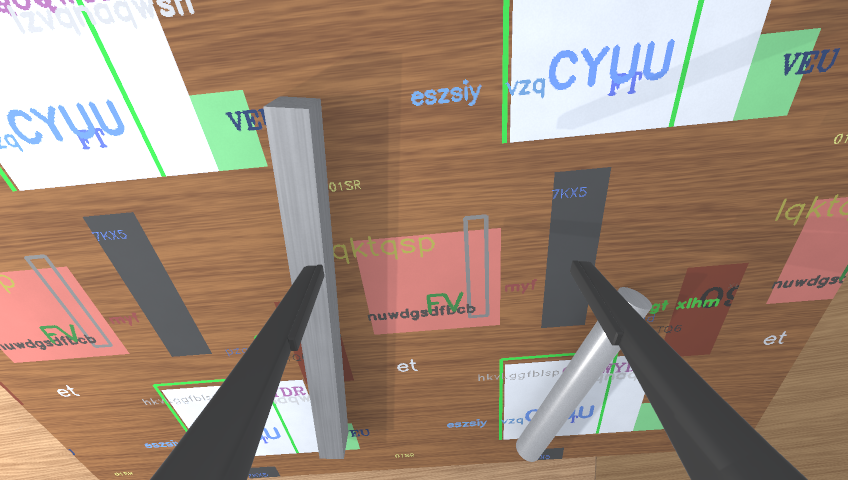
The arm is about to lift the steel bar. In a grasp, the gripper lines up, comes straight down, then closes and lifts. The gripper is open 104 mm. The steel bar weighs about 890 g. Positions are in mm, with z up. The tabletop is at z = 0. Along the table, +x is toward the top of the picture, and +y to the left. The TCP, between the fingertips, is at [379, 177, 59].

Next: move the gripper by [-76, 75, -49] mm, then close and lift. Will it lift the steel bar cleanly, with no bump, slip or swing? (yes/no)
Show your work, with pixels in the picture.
Open fingertips: [238, 323] and [402, 320]
Their height above the table: 10 mm
Way in: clear.
The fingers overlap it by 12 mm from their tips.
Width at the pads: 18 mm
Once gripped, the pads press on it head-on.
Weight: about 890 g
Center of mass: [320, 323], 0 mm horizontally from the middle of where it's gripped
The pads can hold that.
Answer: yes
